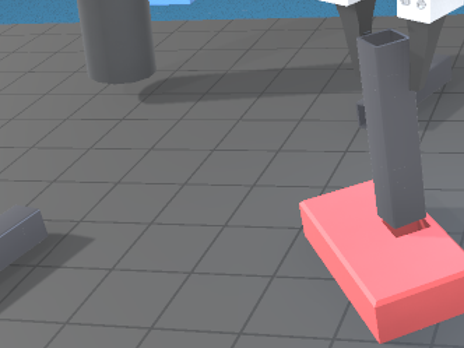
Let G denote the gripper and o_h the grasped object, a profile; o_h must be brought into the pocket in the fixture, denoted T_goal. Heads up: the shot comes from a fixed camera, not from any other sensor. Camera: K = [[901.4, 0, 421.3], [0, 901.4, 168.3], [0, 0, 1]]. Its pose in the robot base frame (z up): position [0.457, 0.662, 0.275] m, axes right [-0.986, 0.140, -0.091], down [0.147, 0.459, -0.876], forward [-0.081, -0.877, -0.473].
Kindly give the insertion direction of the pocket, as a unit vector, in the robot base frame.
[0.00, 0.00, -1.00]
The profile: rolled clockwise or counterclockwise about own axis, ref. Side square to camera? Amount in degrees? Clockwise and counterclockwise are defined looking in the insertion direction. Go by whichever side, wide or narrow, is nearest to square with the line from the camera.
counterclockwise, 28°
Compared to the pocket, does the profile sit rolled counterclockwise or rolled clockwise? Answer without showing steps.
counterclockwise
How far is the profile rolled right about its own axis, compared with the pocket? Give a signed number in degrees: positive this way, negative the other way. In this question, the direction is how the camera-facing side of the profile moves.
7
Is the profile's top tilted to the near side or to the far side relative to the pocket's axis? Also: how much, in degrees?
far side, 1°
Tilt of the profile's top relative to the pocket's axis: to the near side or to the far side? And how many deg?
far side, 1°
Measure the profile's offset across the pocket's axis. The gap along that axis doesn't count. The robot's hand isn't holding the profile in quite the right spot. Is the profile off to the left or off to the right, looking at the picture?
It's off to the left.
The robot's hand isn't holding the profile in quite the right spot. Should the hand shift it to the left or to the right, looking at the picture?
It should shift it to the right.
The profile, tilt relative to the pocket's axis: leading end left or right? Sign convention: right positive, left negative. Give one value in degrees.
-1
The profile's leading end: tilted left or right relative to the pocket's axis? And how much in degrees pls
left, 1°
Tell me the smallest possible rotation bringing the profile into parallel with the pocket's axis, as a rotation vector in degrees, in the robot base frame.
[-1, 1, 0]
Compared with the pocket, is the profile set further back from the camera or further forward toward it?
Further back
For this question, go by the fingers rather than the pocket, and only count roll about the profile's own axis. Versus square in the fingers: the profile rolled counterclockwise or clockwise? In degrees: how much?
clockwise, 29°
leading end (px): (401, 215)
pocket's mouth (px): (406, 223)
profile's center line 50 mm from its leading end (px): (392, 130)
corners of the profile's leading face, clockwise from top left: (376, 214), (408, 202), (427, 216), (395, 229)
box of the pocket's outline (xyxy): [380, 209, 431, 238]
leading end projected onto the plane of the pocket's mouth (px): (402, 221)
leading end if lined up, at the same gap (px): (405, 217)
